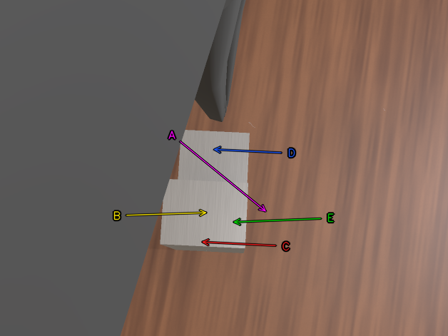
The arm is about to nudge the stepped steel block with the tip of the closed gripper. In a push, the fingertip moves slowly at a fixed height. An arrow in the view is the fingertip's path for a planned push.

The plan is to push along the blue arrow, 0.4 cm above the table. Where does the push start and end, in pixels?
From (281, 152) to (214, 149)

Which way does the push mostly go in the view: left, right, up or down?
left

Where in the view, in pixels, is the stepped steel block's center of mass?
(209, 208)

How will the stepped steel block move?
It slides, and turns counterclockwise by about 25° (seen from above).
